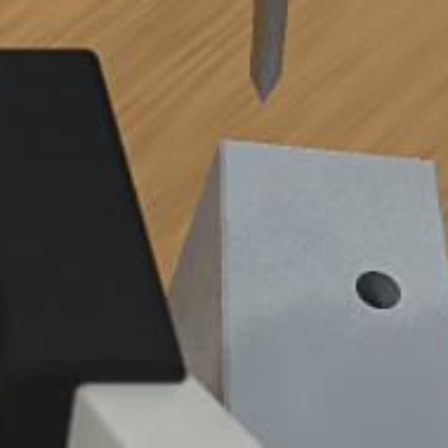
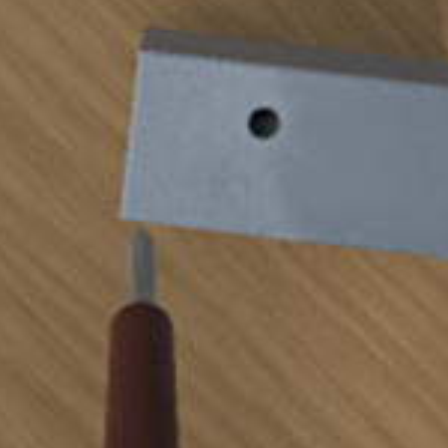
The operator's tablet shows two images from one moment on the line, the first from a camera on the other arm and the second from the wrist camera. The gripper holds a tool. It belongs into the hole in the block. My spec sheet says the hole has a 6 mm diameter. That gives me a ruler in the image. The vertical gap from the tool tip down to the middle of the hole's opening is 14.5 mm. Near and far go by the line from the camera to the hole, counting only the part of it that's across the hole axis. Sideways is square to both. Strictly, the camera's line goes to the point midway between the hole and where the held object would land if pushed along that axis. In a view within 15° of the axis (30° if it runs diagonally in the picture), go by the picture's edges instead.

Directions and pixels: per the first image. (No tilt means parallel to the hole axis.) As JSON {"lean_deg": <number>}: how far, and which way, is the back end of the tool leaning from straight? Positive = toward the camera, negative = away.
{"lean_deg": 6}

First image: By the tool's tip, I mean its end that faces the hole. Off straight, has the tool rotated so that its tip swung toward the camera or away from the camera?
Away from the camera

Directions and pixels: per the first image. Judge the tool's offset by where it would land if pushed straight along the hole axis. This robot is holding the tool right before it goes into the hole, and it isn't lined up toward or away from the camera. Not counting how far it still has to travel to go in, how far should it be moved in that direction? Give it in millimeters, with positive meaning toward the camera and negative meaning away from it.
+10.9 mm
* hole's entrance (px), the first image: (378, 290)
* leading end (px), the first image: (263, 100)
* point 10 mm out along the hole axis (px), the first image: (402, 253)
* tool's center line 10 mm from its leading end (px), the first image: (266, 55)
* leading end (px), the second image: (141, 227)
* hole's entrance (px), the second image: (264, 123)
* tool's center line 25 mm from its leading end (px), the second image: (141, 299)
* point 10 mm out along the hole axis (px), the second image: (268, 132)
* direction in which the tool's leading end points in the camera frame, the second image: [0.00, -0.28, 0.96]
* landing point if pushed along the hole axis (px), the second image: (143, 207)
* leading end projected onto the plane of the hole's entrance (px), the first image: (240, 160)

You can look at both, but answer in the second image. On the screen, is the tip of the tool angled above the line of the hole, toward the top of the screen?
Yes

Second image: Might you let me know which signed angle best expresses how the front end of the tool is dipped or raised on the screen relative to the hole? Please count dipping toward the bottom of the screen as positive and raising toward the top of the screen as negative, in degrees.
-11°

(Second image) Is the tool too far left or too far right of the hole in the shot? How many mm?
Left, 21.9 mm

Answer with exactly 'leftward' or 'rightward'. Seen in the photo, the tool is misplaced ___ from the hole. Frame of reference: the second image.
leftward
